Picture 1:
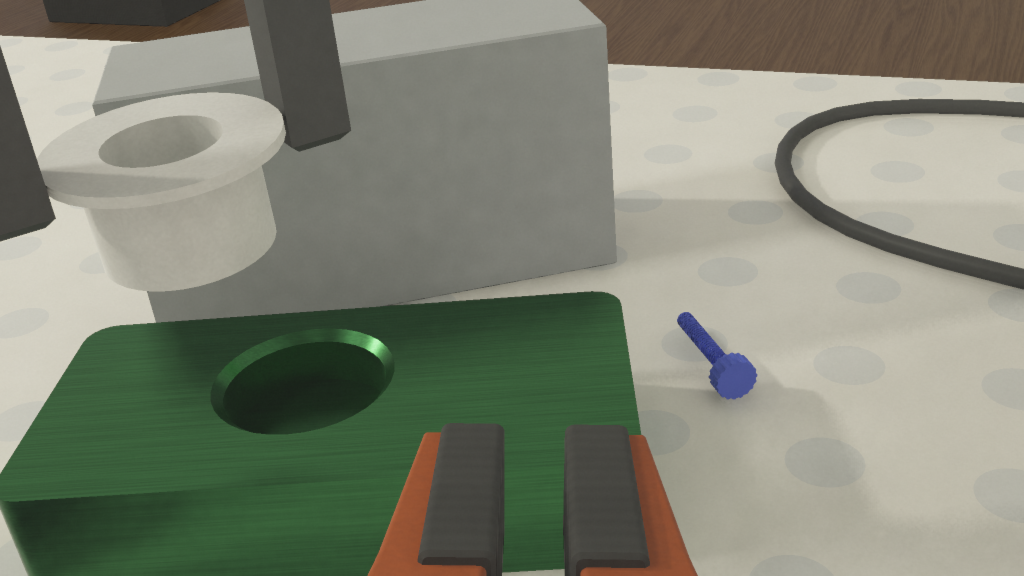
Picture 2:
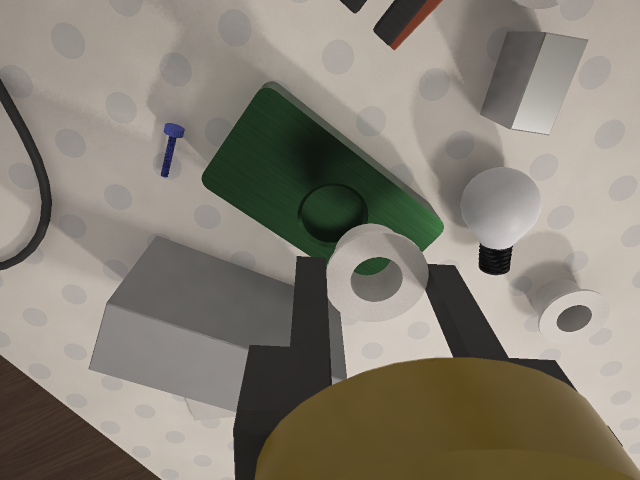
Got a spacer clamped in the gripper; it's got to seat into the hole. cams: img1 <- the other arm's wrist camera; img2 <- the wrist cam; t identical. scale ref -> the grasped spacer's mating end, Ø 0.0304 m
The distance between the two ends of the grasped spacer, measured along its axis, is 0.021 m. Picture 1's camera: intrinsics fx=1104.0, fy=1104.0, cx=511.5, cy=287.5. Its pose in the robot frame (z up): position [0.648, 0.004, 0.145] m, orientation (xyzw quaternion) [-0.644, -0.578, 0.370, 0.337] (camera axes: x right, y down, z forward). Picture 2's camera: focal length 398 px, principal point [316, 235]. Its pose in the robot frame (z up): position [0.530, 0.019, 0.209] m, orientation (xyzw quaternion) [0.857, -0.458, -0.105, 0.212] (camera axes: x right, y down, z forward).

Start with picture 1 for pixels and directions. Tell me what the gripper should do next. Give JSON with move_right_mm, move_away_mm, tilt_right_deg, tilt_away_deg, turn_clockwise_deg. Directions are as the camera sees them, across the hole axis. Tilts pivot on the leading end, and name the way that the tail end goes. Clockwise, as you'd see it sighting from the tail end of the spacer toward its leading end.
{"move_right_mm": 14.2, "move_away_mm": 1.9, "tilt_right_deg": 1, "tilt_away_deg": 2, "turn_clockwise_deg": 0}
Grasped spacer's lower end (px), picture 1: [191, 245]
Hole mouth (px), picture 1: [303, 377]
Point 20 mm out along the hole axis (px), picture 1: [284, 291]
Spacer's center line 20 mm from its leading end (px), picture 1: [162, 143]
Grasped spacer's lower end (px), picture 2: [368, 255]
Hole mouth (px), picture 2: [332, 216]
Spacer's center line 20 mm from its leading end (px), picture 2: [376, 279]
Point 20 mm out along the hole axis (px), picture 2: [334, 234]
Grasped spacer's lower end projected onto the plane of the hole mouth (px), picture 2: [360, 221]
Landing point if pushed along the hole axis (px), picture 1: [232, 401]
